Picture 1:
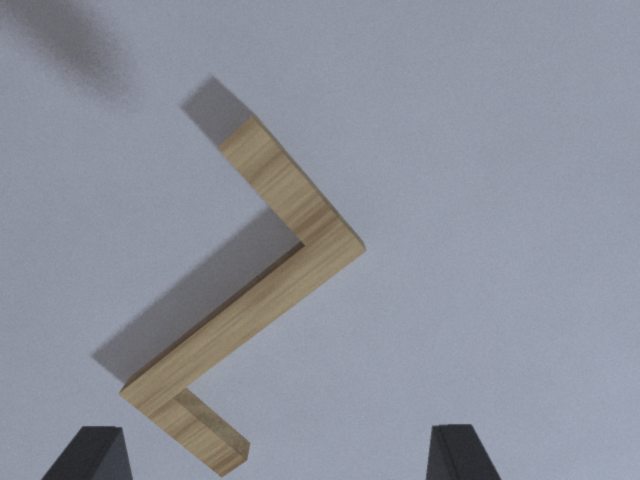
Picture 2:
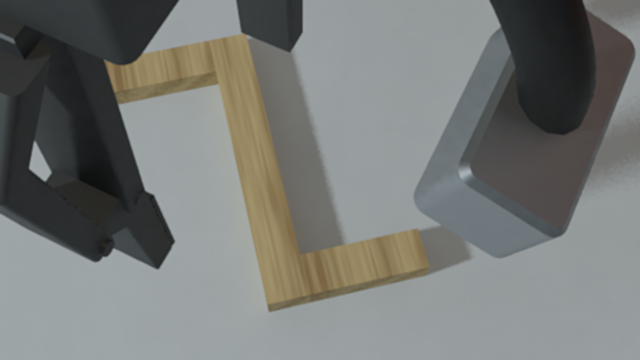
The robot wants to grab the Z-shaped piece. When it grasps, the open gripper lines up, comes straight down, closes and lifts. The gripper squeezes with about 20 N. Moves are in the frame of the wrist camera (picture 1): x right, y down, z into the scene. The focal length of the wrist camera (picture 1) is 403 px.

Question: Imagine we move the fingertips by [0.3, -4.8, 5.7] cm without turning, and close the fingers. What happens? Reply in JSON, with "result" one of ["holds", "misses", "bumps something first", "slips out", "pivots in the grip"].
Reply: {"result": "holds"}

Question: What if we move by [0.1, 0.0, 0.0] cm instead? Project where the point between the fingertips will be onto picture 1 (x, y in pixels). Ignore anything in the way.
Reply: [284, 454]
